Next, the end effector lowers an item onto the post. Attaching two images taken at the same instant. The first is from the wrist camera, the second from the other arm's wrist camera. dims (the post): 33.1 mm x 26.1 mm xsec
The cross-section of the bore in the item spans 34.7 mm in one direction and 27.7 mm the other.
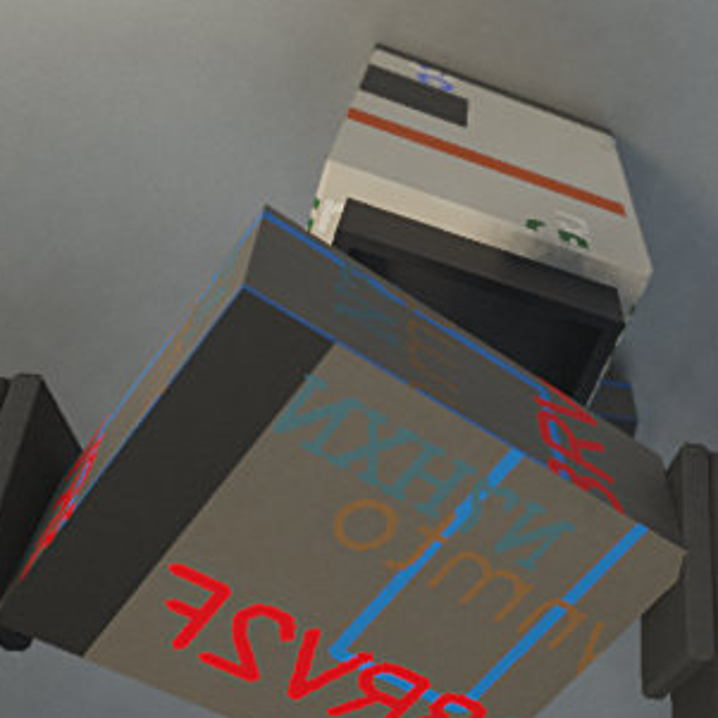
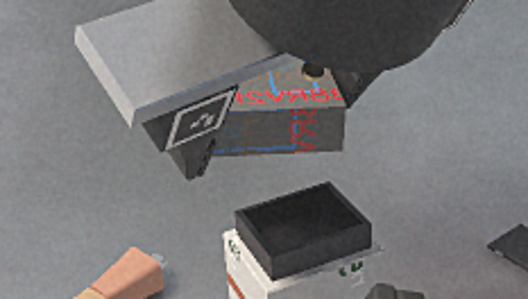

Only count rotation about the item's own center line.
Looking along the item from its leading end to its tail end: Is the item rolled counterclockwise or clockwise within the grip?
Counterclockwise
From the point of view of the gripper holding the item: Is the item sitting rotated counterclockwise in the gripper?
No
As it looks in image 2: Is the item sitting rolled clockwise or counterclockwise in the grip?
Clockwise
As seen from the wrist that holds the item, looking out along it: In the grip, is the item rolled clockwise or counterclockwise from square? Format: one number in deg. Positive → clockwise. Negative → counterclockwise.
31
